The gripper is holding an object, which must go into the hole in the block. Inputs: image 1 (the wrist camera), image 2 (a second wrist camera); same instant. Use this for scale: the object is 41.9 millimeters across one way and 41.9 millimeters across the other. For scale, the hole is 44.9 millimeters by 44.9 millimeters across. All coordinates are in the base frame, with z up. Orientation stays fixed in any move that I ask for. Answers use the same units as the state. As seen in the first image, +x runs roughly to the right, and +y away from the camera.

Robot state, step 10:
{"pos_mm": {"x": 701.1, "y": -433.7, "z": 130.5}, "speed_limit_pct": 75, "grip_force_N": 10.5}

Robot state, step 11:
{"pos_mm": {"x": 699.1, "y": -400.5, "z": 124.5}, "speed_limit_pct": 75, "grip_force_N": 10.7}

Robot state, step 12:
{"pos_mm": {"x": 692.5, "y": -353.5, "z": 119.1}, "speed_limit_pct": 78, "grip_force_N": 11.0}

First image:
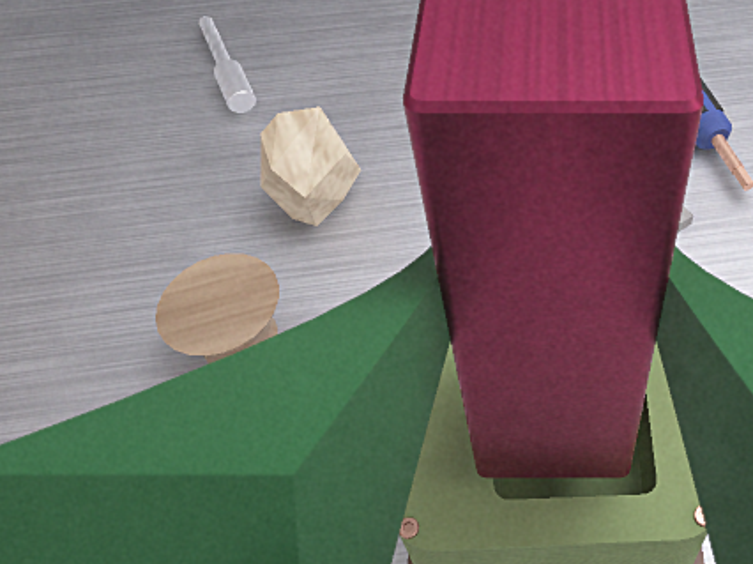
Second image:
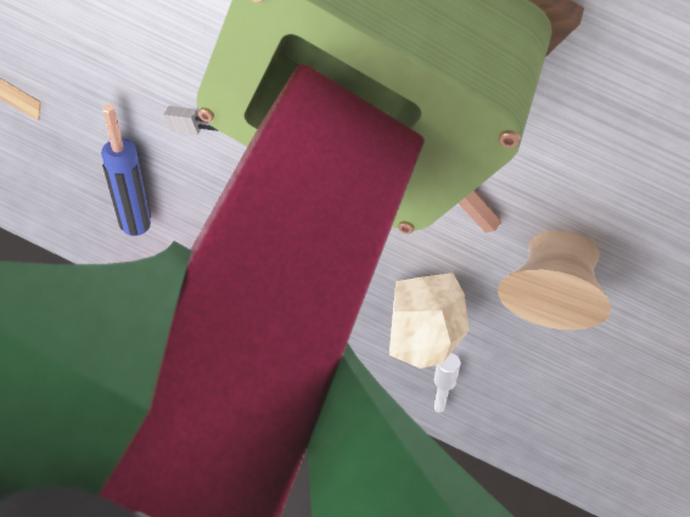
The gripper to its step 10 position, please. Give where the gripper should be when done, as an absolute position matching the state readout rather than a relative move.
{"x": 701.1, "y": -433.7, "z": 130.5}
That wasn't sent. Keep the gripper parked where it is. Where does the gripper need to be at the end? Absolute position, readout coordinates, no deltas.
{"x": 692.5, "y": -353.5, "z": 119.1}
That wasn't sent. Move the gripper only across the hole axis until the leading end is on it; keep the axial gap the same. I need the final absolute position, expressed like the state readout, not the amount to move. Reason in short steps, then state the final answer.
Now at {"x": 692.5, "y": -353.5, "z": 119.1}
Move by {"x": 5.4, "y": -2.0, "z": 0.0}
x: 692.5 + 5.4 = 697.9
y: -353.5 - 2.0 = -355.5
z: 119.1 + 0.0 = 119.1
Answer: {"x": 697.9, "y": -355.5, "z": 119.1}
